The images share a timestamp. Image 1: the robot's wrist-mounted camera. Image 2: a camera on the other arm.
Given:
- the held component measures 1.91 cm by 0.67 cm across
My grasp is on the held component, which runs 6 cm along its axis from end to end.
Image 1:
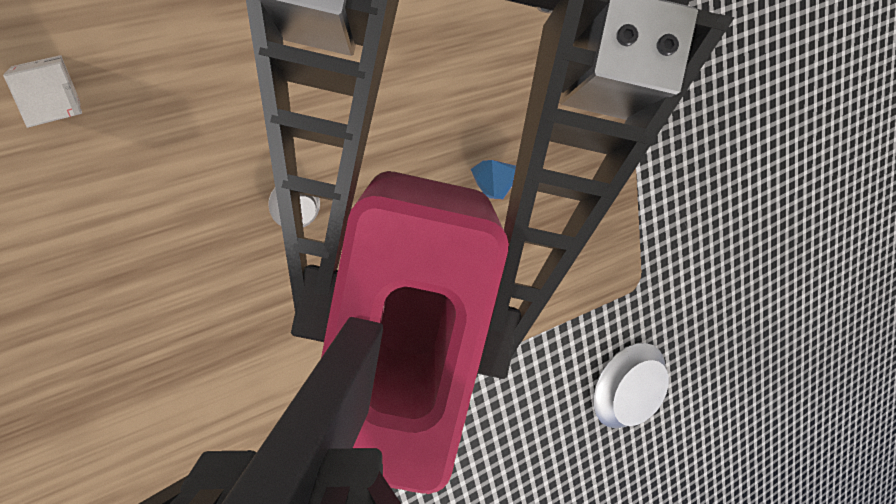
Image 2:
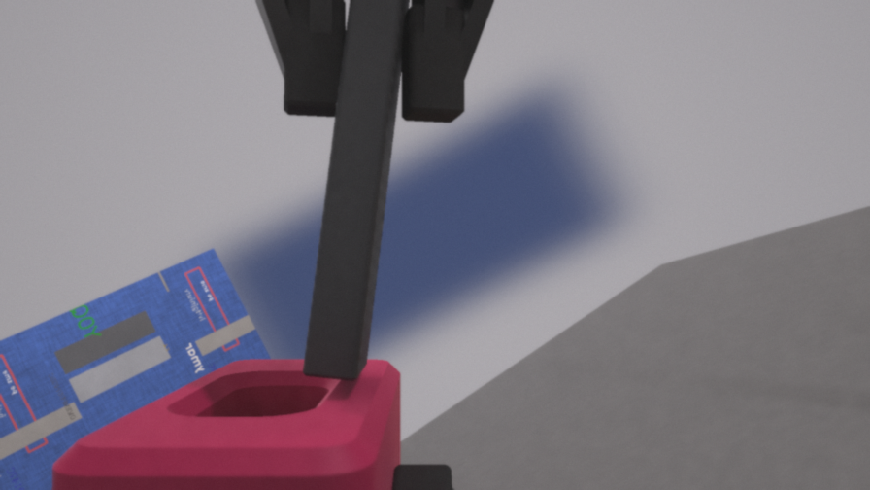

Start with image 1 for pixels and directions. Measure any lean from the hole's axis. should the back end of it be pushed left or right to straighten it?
right

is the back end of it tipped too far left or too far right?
left

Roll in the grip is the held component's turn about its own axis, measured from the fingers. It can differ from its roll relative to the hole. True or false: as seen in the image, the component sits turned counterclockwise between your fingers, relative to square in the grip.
False

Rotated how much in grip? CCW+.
-12°

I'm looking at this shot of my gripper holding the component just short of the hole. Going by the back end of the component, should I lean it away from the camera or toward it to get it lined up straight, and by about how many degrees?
Toward the camera, 3°

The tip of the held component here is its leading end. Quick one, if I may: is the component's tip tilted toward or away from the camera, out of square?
Toward

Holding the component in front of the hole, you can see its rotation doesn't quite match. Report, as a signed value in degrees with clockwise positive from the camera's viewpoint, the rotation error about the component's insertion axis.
-2 degrees

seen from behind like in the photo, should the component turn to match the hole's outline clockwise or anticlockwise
clockwise

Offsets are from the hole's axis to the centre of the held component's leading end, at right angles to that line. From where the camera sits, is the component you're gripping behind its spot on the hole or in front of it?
Behind

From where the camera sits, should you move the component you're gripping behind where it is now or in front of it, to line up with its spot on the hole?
In front

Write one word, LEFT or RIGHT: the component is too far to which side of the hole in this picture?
LEFT

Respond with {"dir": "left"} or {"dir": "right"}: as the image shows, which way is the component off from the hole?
{"dir": "left"}
